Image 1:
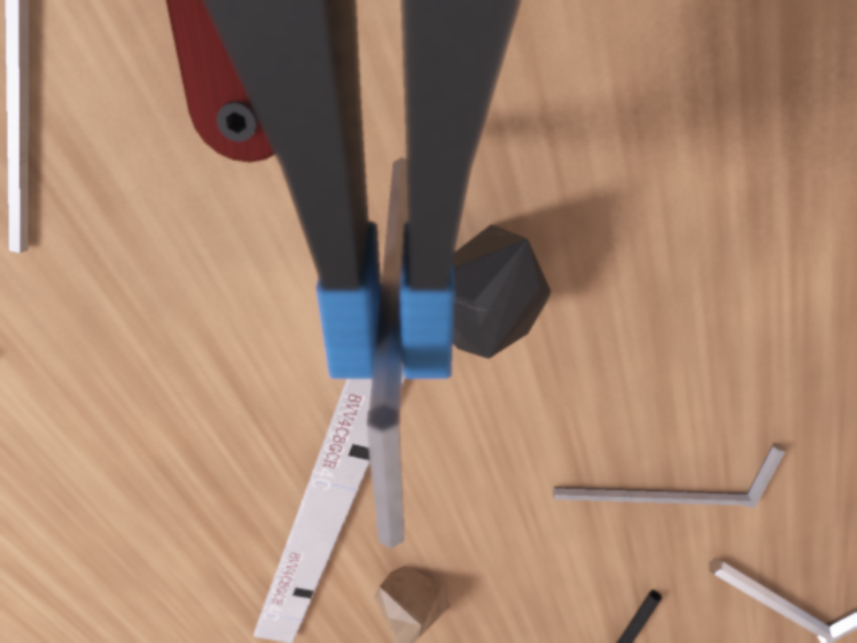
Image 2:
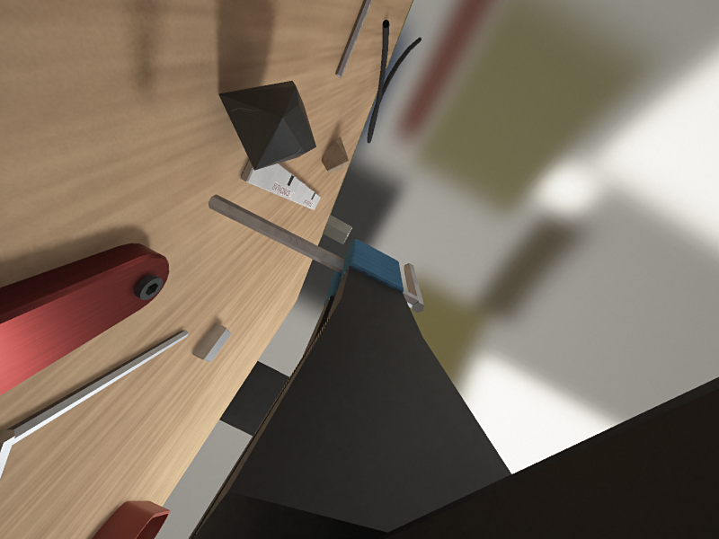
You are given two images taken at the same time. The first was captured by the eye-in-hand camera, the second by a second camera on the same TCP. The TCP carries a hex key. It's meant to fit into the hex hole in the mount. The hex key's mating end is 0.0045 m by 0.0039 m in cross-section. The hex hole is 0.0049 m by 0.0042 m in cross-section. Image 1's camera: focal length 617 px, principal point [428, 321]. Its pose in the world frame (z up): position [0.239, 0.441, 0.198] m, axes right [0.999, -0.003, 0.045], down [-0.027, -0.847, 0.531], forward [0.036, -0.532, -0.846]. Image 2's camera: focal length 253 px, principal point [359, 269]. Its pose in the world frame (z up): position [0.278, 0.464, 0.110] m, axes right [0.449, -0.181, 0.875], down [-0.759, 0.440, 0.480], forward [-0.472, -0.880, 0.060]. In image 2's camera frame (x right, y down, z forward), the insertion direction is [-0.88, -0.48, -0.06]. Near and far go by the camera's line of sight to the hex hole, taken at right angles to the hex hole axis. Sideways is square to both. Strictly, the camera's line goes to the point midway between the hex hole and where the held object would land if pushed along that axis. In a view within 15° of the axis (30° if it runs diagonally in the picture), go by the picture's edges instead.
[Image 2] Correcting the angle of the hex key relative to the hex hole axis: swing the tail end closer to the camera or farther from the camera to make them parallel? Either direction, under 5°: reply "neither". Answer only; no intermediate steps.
closer

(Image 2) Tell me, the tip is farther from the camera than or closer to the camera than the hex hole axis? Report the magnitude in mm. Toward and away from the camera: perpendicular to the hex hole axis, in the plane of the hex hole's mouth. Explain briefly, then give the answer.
Image 2: tip at [211, 200], hex hole at [152, 289]
Image 1: tip at [402, 166], hex hole at [236, 122]
Let g be the gap along the axis, d the offset away from image 2's camera, and s the offset downward in image 2
s ≈ -31.7 mm
In image 2 it looks -3.5 mm out along the axis: 0.88 g + 0.47 d + 0.08 s = -3.5
In image 1 it looks -16.5 mm out along the axis: 0.34 g + 0.94 d + 0.06 s = -16.5
Solving: g = 8.9 mm, d = -18.8 mm
So: 18.8 mm closer

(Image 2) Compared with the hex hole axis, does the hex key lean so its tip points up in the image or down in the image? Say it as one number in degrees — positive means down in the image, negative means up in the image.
+4
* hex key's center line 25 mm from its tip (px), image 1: [397, 228]
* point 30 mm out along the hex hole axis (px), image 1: [199, 166]
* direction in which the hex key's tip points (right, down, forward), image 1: [0.00, -0.65, 0.76]
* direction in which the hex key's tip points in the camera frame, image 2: [-0.87, -0.44, -0.21]
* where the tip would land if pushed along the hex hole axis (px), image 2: [183, 185]
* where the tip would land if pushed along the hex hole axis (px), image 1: [401, 153]
